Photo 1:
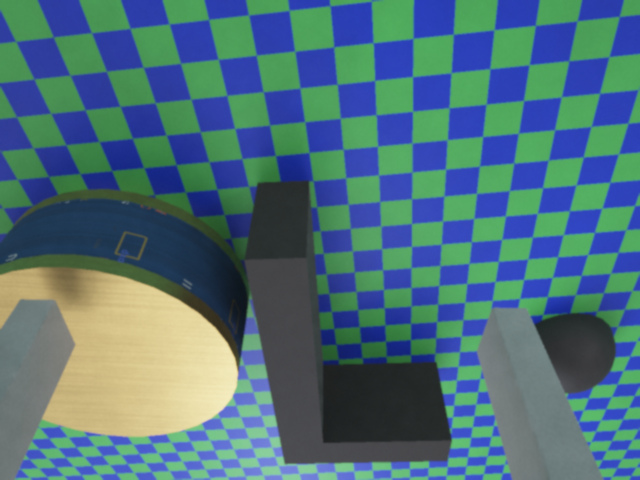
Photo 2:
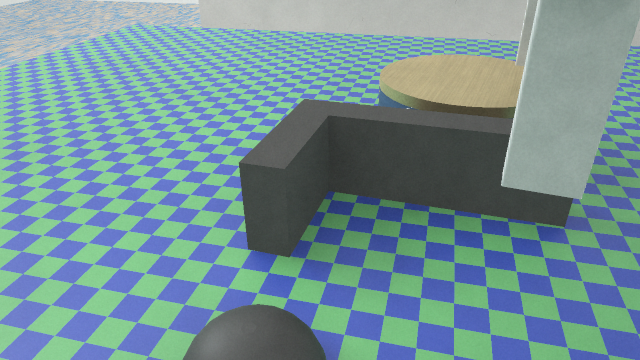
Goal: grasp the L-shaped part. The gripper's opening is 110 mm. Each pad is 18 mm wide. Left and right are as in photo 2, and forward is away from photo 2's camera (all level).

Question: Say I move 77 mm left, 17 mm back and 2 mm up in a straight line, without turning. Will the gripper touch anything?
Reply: No
